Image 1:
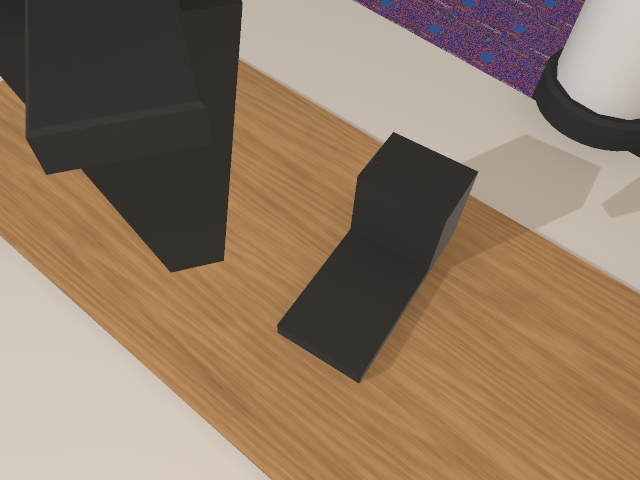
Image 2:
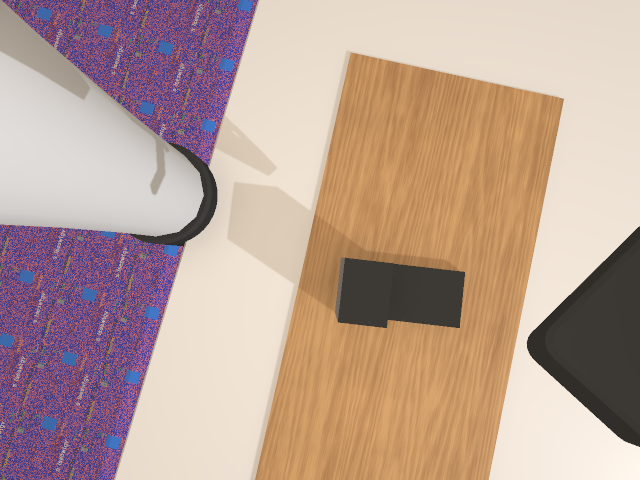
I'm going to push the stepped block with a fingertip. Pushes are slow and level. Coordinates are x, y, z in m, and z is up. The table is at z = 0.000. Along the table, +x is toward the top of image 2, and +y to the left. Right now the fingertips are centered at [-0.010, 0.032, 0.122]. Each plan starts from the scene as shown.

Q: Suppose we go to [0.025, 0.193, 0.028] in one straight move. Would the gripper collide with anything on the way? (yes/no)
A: yes

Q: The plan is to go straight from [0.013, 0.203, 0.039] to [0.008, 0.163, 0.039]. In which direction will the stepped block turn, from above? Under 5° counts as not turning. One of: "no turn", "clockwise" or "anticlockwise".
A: anticlockwise

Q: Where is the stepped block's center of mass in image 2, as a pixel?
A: [377, 291]

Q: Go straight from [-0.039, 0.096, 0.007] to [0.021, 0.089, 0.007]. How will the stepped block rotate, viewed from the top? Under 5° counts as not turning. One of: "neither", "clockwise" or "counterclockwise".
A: counterclockwise

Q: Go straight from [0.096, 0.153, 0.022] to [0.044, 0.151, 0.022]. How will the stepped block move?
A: It slides, and turns counterclockwise by about 20° (seen from above).

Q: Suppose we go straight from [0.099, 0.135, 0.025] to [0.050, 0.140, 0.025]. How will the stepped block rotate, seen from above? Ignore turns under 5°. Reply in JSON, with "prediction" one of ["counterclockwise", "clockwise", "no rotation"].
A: {"prediction": "no rotation"}

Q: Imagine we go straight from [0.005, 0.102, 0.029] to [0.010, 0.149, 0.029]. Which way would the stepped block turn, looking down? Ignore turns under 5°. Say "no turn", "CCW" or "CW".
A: CW

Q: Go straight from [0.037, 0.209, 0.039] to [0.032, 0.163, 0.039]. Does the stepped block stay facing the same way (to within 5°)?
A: Yes

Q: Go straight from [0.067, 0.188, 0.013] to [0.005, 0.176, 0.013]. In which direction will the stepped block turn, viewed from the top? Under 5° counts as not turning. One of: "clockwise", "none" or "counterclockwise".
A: counterclockwise

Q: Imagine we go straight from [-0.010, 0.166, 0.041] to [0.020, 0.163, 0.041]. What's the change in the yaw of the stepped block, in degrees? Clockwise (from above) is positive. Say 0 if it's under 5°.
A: 21

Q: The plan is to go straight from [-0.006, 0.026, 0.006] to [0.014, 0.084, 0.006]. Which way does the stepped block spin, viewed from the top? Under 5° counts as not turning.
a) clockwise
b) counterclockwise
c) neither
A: c

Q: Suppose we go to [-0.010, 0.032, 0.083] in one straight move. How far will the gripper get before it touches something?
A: All the way

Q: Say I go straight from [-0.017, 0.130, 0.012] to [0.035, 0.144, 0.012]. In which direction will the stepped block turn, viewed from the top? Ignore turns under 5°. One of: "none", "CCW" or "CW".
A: CW
